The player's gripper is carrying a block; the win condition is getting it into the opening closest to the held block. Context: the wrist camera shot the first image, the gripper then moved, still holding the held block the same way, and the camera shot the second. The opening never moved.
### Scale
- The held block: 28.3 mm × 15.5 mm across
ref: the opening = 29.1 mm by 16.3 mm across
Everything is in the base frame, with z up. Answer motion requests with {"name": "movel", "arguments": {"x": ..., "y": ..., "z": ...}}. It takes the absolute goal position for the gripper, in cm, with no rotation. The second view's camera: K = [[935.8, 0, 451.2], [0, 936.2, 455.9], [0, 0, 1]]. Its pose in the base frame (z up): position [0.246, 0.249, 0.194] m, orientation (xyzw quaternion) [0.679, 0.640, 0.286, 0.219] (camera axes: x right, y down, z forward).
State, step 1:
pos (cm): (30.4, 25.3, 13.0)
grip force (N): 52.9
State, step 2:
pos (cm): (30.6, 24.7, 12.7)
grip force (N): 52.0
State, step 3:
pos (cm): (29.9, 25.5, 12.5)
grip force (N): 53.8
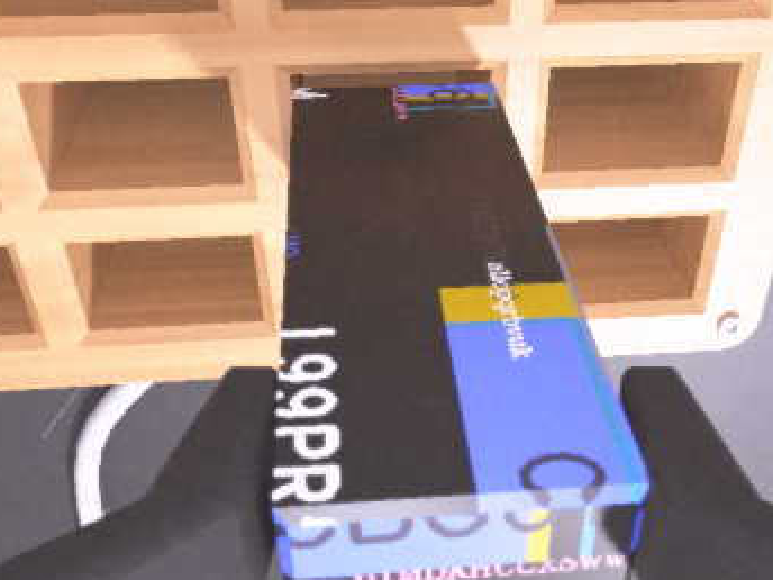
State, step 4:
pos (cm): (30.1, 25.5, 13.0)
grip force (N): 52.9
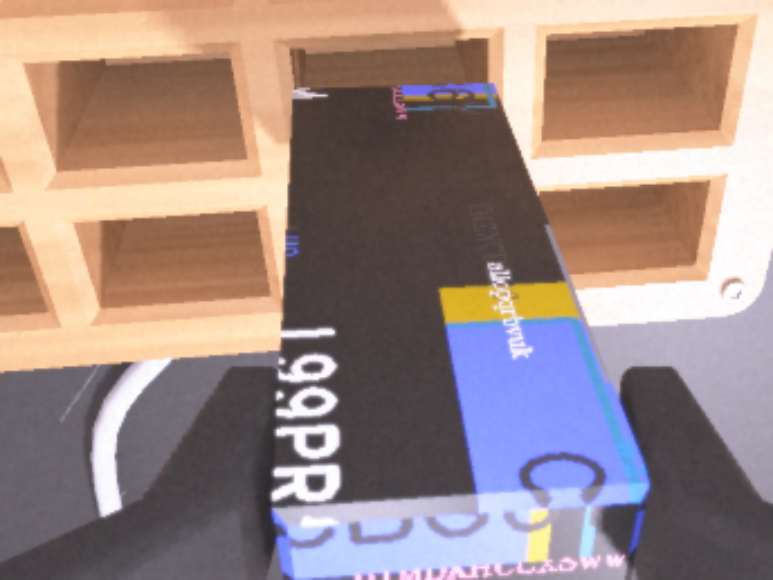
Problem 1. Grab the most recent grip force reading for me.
52.9 N

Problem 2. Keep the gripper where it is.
{"name": "movel", "arguments": {"x": 30.1, "y": 25.5, "z": 13.0}}
